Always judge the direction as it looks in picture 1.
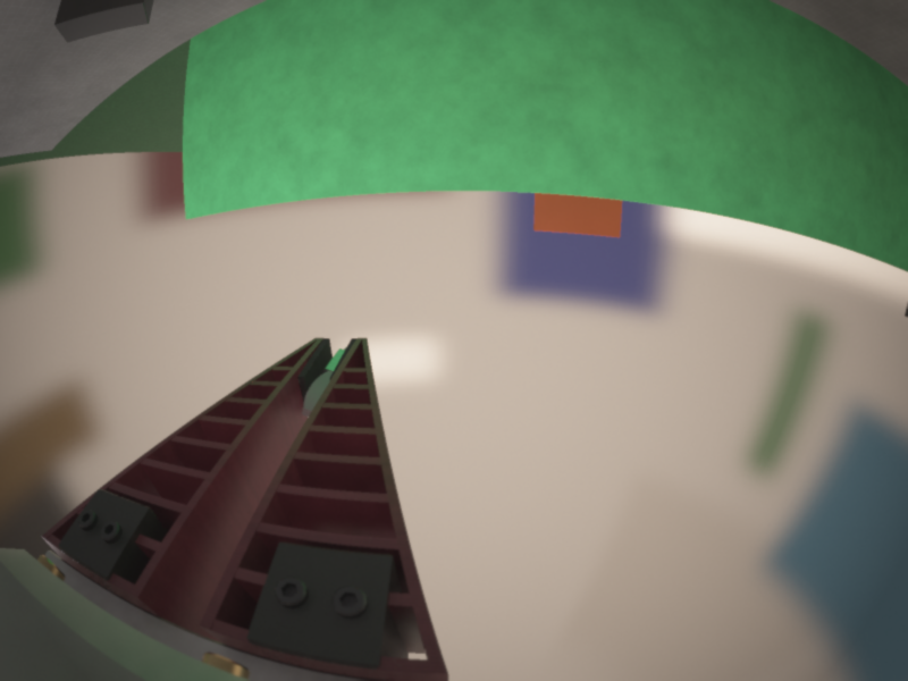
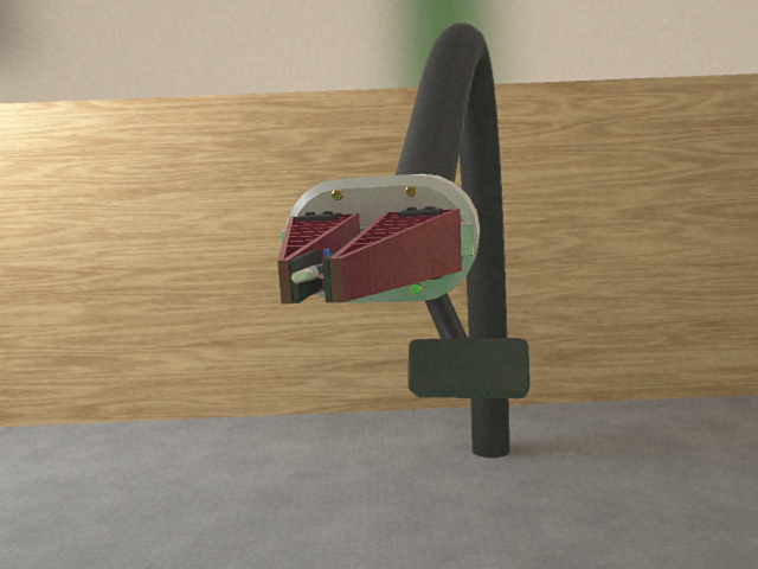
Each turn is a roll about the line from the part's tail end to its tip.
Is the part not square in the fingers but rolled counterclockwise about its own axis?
No

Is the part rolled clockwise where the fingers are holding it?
Yes

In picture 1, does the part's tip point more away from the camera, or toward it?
Away

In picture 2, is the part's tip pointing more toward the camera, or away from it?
Toward
